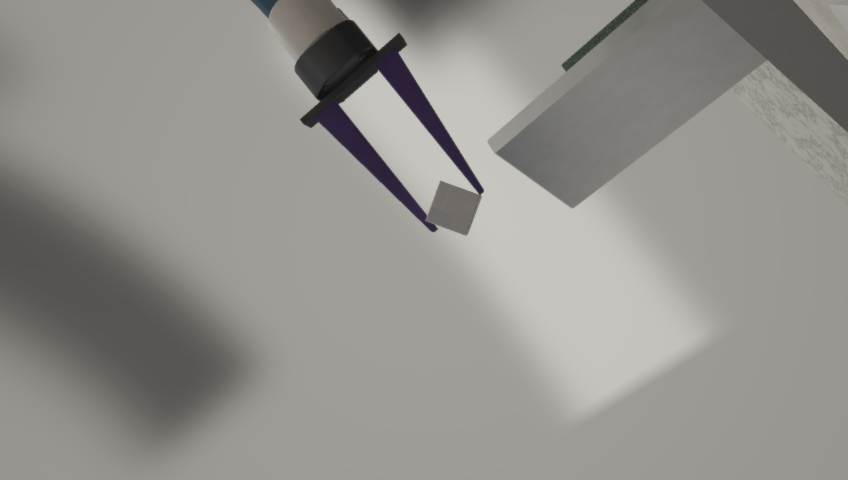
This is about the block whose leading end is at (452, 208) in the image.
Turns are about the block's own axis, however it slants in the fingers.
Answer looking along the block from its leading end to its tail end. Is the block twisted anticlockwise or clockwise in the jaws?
Anticlockwise
